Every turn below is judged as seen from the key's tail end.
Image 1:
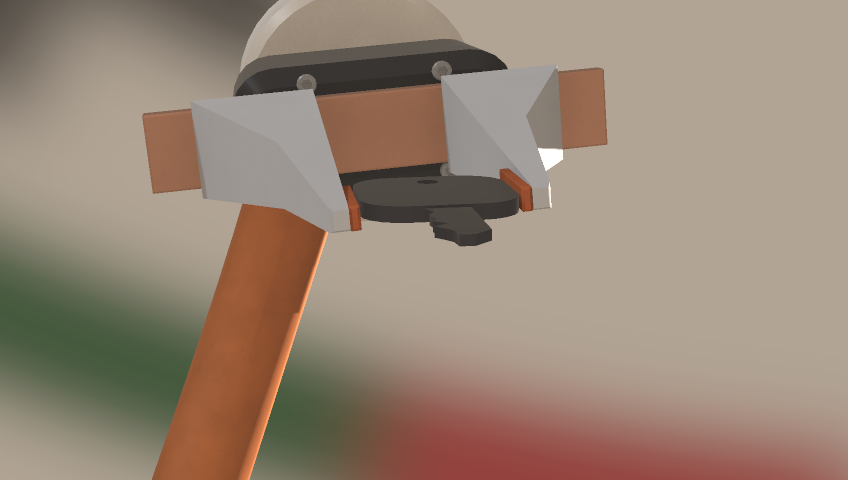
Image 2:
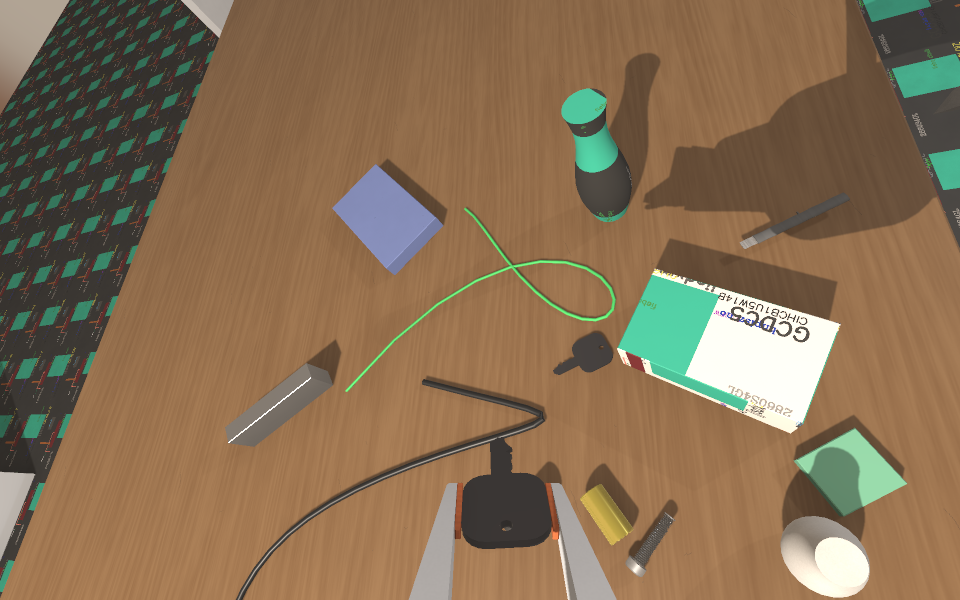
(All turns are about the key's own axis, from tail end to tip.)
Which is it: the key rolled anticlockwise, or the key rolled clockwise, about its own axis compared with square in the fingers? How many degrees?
anticlockwise, 4°
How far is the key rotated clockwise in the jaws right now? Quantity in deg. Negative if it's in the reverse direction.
-4
